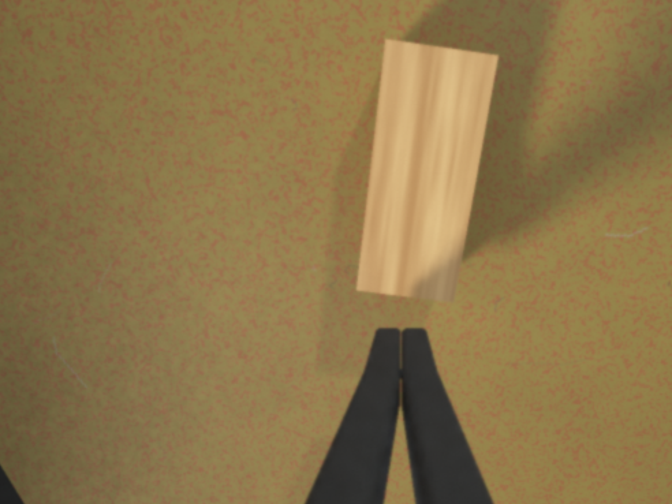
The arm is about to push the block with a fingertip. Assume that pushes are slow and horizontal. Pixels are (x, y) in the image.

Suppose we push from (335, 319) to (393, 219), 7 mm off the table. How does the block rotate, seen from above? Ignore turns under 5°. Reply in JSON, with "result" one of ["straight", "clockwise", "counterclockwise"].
{"result": "straight"}

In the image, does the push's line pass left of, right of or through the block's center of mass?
Through it

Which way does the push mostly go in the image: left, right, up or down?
up
